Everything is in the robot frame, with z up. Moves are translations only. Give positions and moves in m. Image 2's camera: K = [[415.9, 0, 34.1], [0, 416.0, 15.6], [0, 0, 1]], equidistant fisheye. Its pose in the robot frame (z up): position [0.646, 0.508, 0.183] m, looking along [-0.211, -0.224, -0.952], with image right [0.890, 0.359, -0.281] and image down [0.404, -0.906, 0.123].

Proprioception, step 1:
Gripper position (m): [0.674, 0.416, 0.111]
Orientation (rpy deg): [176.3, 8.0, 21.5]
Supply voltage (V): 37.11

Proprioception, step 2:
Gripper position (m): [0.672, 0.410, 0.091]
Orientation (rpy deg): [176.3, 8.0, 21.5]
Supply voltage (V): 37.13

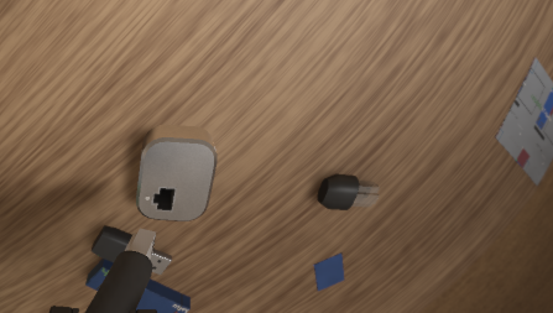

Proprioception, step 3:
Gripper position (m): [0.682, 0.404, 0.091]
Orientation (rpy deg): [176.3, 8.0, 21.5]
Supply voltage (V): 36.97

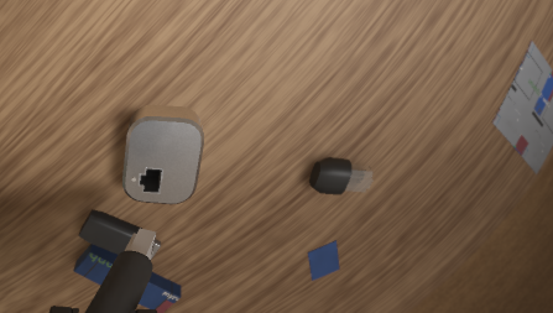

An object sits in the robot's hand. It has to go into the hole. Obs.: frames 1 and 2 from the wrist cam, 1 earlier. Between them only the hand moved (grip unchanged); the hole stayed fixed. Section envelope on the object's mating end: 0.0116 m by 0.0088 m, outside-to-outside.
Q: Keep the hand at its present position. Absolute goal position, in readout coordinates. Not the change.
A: [0.682, 0.404, 0.091]
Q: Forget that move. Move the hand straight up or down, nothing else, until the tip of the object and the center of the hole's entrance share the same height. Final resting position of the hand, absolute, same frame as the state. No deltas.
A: [0.682, 0.404, 0.058]
